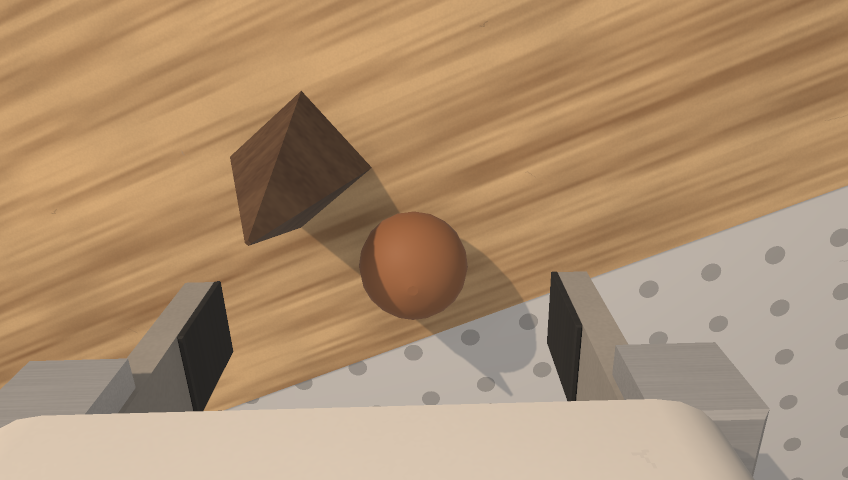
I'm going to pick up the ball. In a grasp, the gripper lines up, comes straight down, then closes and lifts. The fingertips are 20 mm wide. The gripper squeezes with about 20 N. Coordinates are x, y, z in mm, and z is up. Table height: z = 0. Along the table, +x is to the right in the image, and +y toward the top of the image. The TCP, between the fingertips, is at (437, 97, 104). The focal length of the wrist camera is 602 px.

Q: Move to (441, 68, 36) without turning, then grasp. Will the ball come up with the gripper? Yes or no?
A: No

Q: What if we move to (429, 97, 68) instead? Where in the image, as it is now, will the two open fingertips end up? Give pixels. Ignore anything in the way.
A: (234, 253) and (494, 246)

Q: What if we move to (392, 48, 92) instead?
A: (103, 443) and (368, 435)
